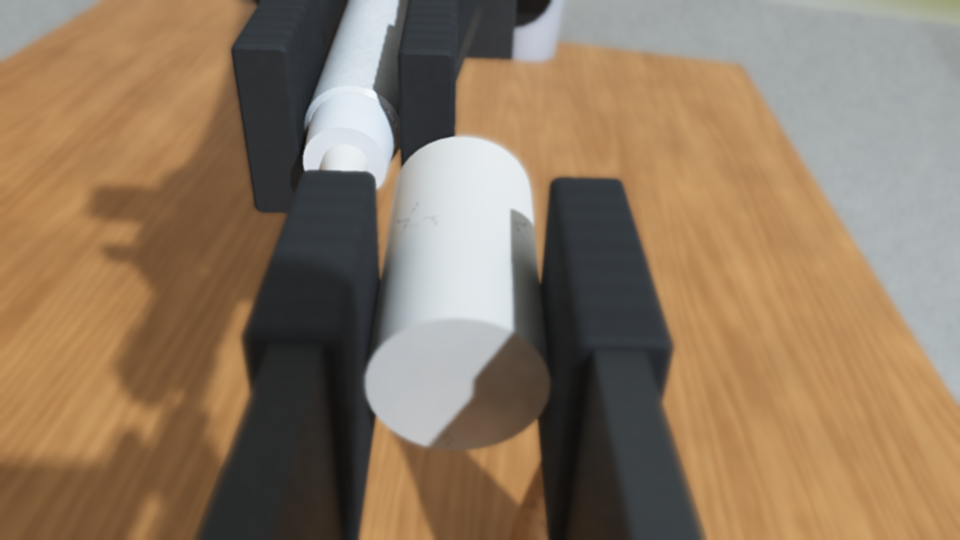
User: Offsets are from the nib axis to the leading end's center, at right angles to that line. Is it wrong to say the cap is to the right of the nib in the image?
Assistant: No

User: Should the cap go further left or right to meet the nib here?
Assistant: left

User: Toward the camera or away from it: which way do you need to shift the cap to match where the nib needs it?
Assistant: Away
